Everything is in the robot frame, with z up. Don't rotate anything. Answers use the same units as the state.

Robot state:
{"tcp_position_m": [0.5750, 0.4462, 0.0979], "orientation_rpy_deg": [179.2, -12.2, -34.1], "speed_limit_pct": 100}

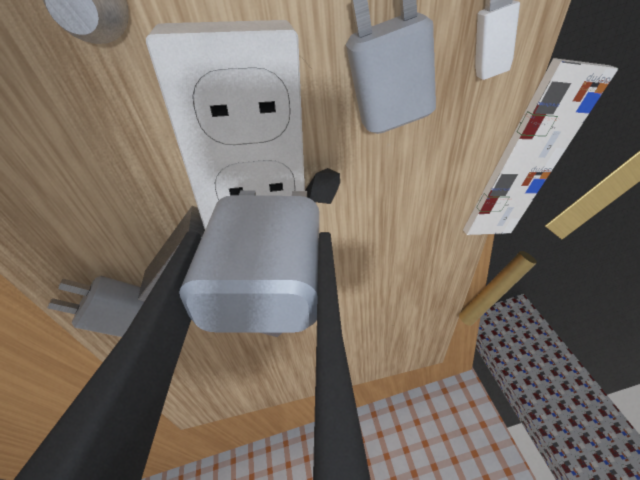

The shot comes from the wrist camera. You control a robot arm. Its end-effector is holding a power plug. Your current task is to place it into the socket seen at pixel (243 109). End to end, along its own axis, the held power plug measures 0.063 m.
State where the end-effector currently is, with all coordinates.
[0.5750, 0.4462, 0.0979]
